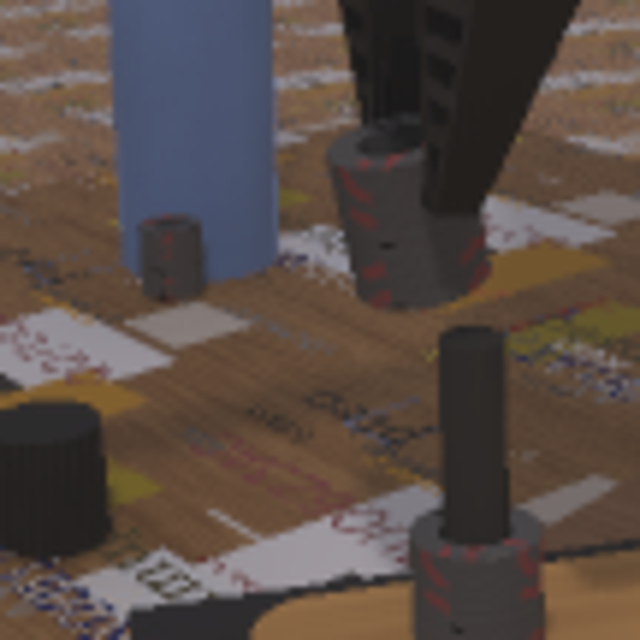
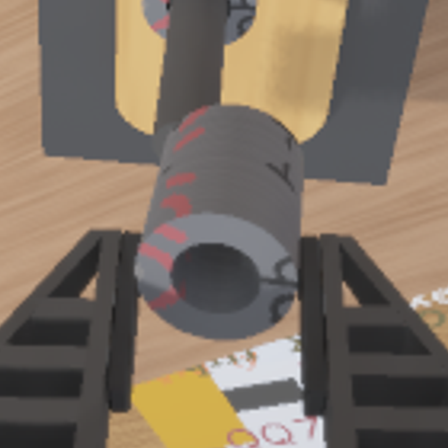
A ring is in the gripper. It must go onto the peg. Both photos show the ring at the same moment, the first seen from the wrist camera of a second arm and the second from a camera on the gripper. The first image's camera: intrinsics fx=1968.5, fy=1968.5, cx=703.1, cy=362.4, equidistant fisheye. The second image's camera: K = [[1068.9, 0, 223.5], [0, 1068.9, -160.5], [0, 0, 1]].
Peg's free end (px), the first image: (472, 337)
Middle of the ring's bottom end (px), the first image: (423, 280)
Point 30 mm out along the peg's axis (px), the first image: (469, 120)
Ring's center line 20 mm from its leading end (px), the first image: (397, 145)
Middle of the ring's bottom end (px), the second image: (233, 161)
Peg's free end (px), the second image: (184, 145)
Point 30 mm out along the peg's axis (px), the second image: (163, 344)
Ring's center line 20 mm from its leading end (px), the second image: (216, 273)
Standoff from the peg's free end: 6.3 mm
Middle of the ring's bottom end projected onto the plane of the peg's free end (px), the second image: (235, 125)
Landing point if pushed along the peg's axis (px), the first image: (424, 324)
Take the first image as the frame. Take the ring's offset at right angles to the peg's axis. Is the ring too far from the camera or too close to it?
Too far from the camera, by 5.5 mm.
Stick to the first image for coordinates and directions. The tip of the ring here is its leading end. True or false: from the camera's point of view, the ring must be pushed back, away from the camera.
False
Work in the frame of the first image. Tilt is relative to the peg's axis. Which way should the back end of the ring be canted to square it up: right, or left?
It should be canted right.
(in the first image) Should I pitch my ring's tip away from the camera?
No.
